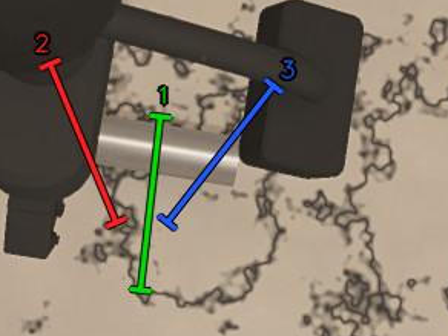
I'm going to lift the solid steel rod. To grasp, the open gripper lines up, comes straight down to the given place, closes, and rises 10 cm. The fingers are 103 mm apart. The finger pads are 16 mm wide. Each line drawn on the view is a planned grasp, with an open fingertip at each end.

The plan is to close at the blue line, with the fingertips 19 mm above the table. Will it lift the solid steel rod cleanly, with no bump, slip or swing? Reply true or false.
false
